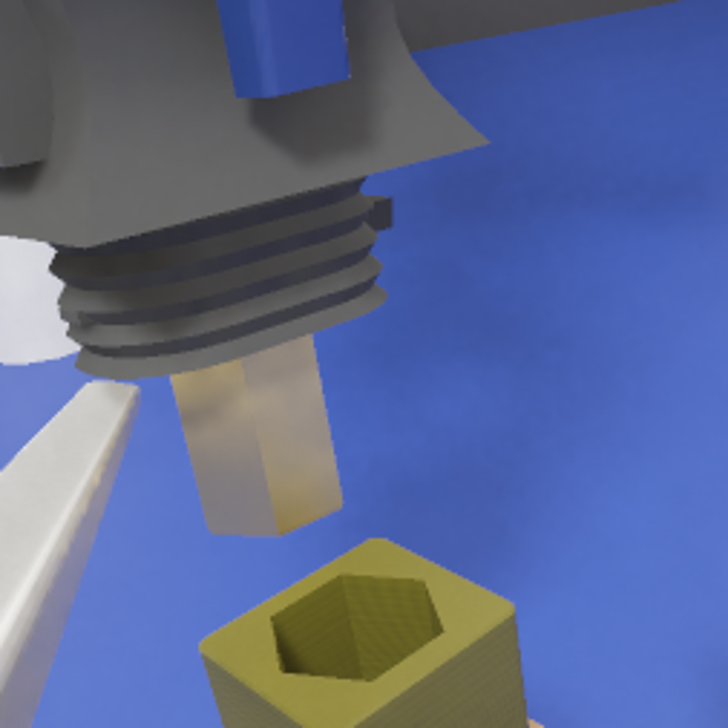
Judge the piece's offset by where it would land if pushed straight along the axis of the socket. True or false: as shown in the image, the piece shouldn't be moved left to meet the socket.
True

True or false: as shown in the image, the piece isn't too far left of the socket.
False

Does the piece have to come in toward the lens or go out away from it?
in

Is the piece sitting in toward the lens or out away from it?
out

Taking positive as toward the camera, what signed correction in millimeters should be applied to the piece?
+24 mm

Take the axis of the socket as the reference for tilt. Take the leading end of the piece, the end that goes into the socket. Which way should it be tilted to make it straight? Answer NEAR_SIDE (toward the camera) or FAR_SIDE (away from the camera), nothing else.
FAR_SIDE

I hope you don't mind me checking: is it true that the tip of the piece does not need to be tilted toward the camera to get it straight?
Yes

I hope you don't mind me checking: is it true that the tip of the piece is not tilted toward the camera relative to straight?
No
